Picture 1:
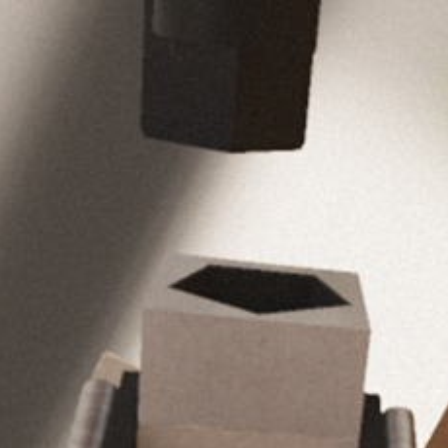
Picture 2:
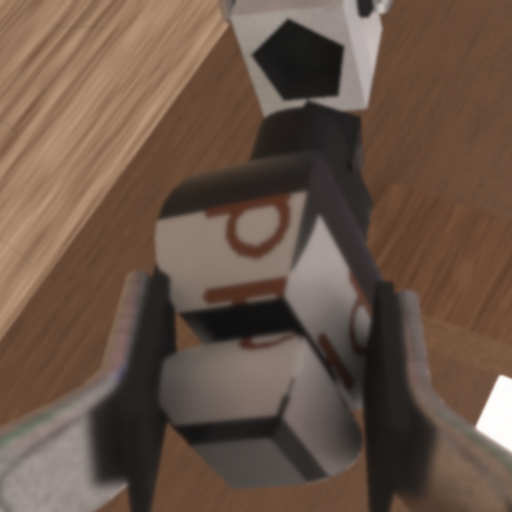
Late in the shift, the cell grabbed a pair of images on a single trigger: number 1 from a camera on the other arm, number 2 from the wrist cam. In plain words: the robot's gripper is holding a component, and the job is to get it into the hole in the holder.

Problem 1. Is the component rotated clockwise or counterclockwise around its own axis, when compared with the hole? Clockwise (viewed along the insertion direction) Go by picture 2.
counterclockwise

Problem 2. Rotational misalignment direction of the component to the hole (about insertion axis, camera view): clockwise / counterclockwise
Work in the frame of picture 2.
counterclockwise

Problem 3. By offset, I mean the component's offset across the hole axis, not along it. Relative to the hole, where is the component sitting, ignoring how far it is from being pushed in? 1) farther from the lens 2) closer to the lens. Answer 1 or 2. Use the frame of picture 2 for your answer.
1

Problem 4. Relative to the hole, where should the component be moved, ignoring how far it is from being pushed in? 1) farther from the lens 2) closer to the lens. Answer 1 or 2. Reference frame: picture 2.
2
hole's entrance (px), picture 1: (260, 288)
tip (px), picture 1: (221, 140)
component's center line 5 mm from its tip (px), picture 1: (224, 79)
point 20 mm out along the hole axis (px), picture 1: (280, 42)
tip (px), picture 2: (325, 135)
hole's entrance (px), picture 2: (301, 64)
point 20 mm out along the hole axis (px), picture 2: (278, 144)
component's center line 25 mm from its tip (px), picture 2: (299, 250)
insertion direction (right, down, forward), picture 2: [0.10, -0.80, 0.59]
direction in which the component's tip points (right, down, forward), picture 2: [0.10, -0.80, 0.59]
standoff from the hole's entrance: 11 mm
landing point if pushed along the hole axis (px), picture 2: (335, 92)
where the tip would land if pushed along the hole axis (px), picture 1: (213, 266)
